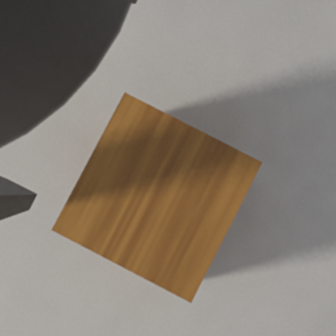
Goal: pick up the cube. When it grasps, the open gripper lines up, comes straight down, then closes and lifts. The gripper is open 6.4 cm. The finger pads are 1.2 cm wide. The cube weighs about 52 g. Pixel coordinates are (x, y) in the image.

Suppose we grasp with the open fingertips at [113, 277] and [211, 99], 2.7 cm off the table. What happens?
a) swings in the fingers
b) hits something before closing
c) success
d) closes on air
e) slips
c
